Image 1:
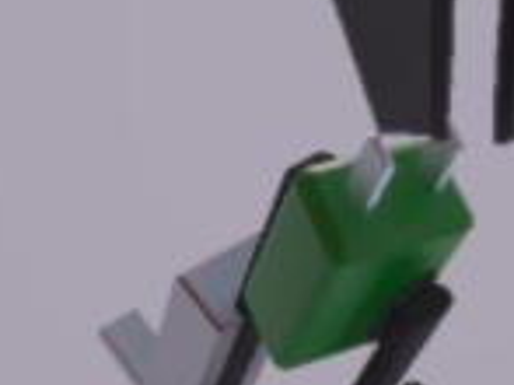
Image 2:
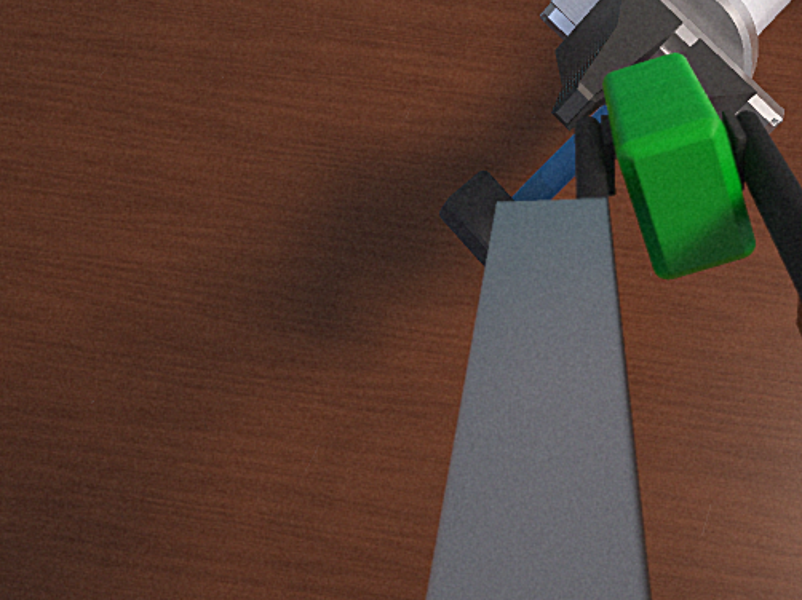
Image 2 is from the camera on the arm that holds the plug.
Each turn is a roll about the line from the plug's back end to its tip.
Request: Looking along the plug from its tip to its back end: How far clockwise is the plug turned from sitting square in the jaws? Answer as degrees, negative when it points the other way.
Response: +15.6
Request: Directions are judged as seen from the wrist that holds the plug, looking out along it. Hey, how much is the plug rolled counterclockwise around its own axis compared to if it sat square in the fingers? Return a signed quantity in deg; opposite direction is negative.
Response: +15.6
